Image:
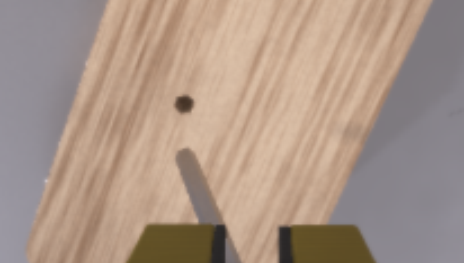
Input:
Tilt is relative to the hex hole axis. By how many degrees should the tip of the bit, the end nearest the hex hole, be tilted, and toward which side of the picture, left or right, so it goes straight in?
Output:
11.7° to the right
